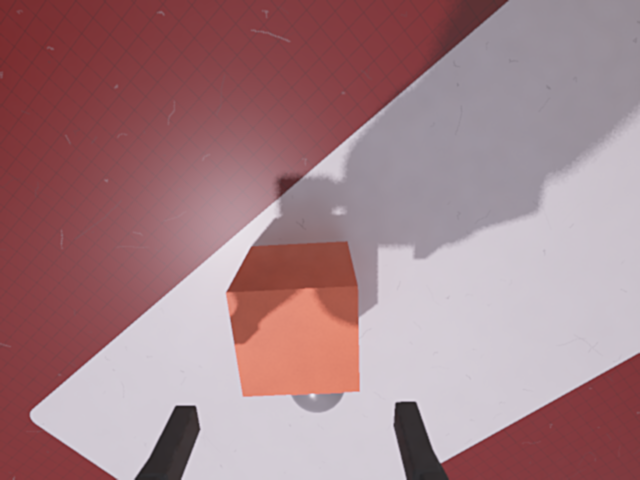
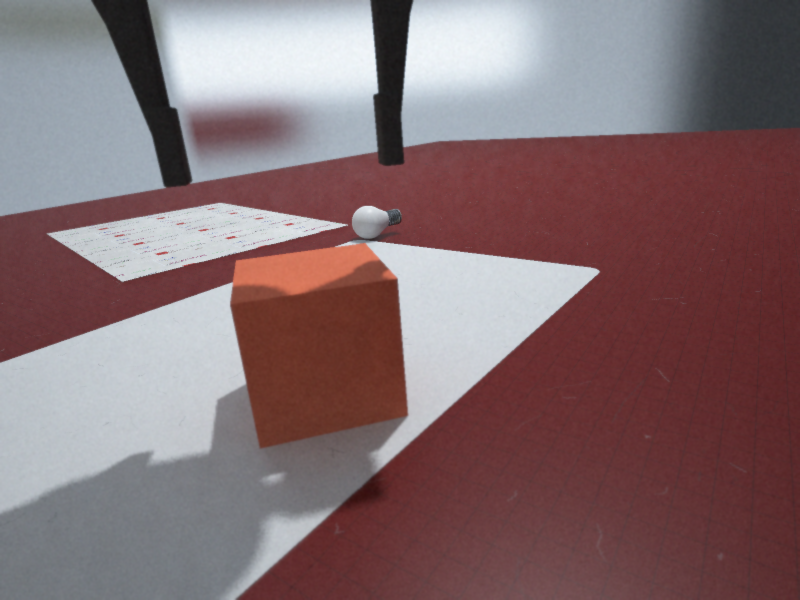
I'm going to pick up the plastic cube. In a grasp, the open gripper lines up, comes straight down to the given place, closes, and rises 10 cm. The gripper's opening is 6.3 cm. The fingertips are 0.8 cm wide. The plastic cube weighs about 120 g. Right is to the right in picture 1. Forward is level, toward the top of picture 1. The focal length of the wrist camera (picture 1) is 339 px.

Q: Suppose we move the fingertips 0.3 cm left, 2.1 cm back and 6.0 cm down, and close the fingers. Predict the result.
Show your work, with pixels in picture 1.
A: Open fingertips: [237, 351] and [360, 349]
Their height above the table: 2.4 cm
Way in: clear.
The fingers overlap it by 2.7 cm from their tips.
Width at the pads: 5.1 cm
Once gripped, the pads press on it head-on.
Weight: about 120 g
Center of mass: [299, 311], 2.5 cm horizontally from the middle of where it's gripped
The pads can hold that.
Answer: It's held firmly, and lifts cleanly.
